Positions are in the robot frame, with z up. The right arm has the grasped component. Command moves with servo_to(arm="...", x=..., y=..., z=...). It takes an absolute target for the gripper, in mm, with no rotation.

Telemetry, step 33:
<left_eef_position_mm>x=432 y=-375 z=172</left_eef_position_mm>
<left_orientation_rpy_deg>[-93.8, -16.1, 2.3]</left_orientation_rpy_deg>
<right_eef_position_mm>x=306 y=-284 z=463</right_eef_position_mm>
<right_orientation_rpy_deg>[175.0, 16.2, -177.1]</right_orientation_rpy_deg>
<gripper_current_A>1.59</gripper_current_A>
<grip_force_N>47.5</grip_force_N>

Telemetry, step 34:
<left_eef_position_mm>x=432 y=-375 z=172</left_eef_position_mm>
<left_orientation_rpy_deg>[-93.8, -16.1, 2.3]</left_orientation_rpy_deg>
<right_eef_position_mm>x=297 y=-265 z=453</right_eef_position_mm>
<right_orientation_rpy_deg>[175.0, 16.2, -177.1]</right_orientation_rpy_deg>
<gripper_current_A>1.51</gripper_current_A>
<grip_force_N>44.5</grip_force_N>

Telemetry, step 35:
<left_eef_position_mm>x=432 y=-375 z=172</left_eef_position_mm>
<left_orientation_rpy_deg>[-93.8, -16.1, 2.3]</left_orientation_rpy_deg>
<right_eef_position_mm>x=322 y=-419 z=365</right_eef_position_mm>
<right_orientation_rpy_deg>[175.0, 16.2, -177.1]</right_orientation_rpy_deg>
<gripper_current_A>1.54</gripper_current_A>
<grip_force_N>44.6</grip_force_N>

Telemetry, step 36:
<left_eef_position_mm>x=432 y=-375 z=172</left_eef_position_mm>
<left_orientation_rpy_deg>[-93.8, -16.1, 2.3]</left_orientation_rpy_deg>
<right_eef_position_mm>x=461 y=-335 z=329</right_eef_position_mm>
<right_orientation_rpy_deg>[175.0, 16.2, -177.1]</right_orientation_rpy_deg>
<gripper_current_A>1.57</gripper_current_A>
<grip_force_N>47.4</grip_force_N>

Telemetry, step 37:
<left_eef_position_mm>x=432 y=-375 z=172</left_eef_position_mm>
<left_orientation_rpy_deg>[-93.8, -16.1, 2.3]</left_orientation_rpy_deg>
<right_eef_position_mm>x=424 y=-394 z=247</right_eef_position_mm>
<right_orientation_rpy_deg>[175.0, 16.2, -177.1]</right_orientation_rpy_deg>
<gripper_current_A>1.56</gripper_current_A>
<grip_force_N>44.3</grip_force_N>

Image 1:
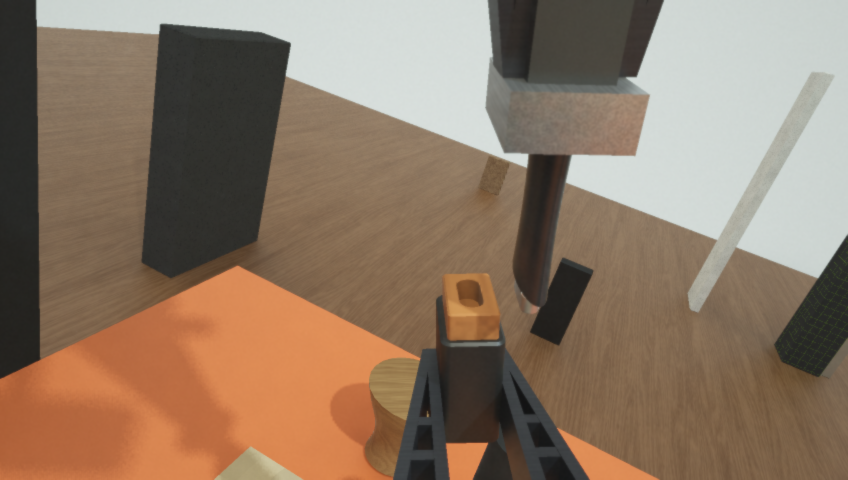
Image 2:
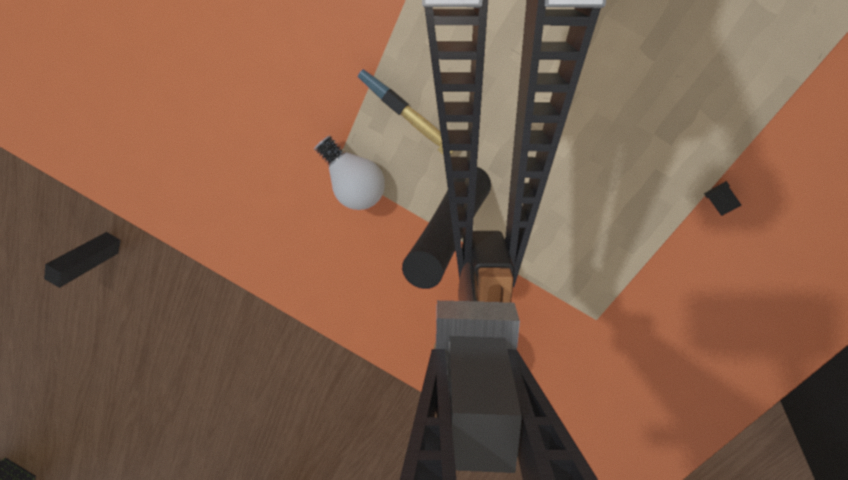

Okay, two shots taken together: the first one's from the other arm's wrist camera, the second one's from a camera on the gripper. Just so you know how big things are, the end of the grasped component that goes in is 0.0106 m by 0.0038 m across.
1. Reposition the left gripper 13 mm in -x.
servo_to(arm="left", x=419, y=-375, z=172)
